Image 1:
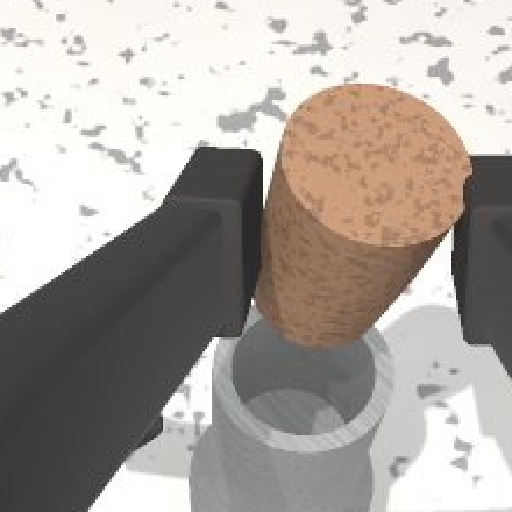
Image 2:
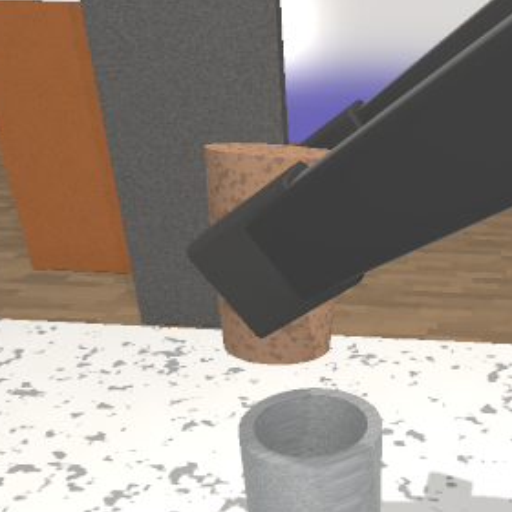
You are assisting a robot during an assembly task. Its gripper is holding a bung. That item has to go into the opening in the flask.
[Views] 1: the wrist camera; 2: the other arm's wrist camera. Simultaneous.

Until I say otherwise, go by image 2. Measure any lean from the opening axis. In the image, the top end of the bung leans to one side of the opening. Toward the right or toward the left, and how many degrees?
Toward the right, 4°
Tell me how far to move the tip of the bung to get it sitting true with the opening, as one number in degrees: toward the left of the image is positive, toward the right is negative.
-4°
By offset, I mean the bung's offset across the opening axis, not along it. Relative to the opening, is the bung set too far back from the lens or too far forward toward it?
Too far back from the lens, 2.8 mm.
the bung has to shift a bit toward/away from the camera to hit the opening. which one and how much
toward, 2.8 mm
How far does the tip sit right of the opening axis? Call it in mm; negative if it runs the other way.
-6.5
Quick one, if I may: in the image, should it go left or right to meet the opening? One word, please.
right
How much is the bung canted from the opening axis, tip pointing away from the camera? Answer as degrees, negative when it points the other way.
-6
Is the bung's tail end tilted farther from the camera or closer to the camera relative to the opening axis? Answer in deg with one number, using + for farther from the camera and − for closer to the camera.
6
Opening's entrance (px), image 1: (303, 370)
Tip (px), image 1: (317, 288)
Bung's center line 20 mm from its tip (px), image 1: (344, 232)
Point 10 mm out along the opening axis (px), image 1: (308, 347)
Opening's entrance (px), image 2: (311, 424)
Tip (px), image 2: (277, 345)
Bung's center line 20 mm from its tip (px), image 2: (277, 255)
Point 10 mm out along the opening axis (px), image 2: (309, 387)
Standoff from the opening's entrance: 19.7 mm
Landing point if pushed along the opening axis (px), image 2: (283, 419)
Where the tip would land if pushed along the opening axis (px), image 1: (308, 337)
